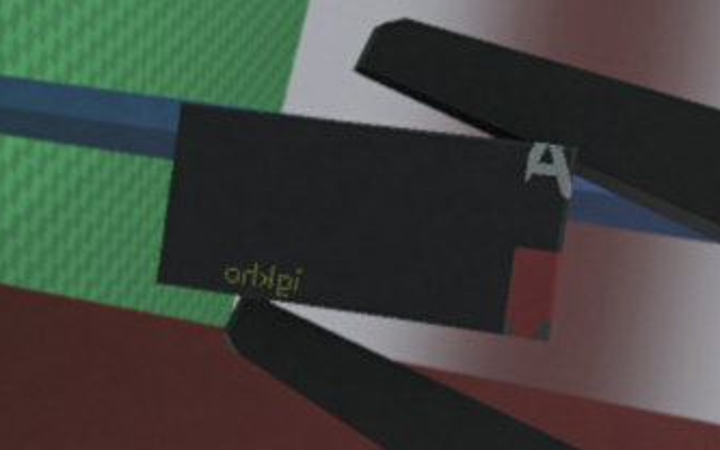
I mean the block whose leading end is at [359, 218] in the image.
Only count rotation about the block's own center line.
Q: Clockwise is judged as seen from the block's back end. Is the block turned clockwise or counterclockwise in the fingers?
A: Clockwise

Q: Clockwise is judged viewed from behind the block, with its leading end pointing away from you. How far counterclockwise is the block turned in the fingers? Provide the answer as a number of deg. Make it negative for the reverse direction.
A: -17.7

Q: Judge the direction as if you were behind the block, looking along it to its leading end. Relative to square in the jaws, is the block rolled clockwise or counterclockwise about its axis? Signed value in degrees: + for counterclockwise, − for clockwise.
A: -17.7

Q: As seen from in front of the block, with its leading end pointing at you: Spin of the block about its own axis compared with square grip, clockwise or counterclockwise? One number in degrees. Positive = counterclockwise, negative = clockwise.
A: +17.7
